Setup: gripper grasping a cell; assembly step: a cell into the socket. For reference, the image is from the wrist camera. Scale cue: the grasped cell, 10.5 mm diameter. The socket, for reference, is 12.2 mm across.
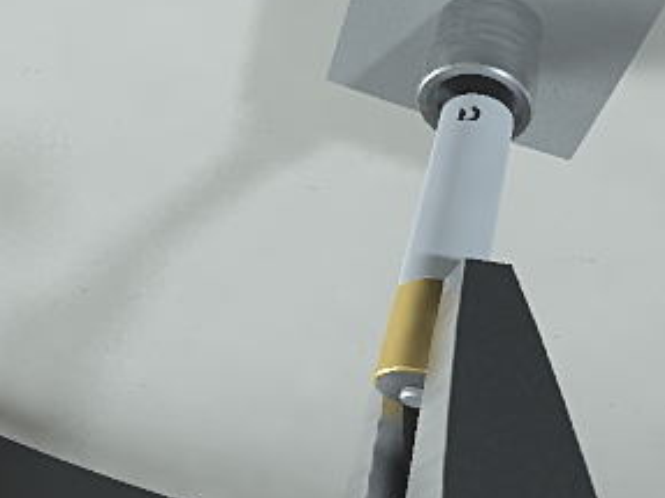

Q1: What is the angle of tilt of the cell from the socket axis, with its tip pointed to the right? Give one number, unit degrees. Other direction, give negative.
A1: 0
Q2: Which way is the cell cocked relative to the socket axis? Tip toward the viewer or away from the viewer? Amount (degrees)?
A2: 0°
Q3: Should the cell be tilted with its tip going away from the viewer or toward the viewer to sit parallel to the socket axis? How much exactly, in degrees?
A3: 0°
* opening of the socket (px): [474, 108]
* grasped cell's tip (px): [477, 117]
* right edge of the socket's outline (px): [515, 117]
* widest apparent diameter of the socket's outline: 84 px
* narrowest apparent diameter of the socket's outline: 58 px
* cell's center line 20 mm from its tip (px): [454, 228]
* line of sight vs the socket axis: 46°
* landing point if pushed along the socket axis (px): [478, 111]
